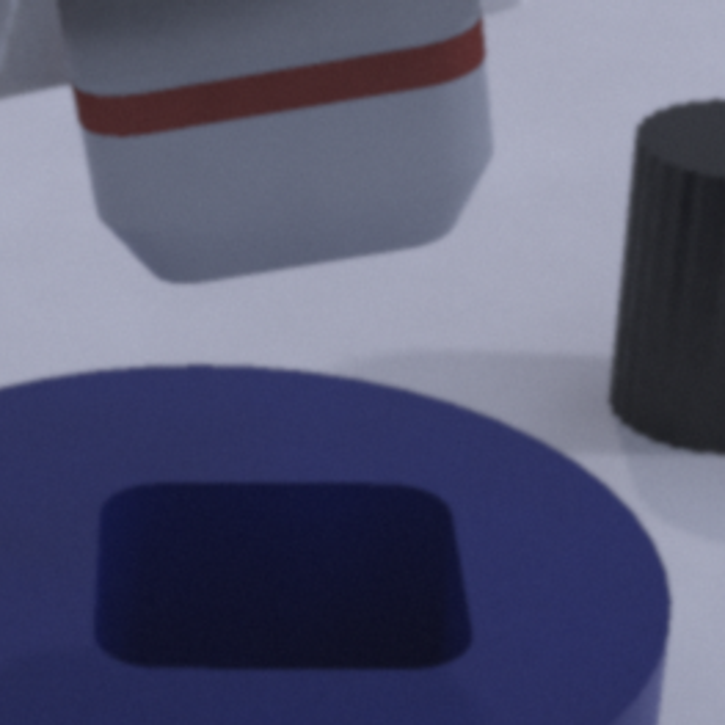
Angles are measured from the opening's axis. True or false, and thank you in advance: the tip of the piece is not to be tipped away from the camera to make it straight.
True
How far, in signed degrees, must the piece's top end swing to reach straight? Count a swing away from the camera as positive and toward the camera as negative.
+2°
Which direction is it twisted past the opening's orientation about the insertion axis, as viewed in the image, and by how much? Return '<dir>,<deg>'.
counterclockwise,3
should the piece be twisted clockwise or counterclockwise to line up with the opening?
clockwise
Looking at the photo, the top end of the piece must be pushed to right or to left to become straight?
right
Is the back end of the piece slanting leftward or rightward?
It slants leftward.
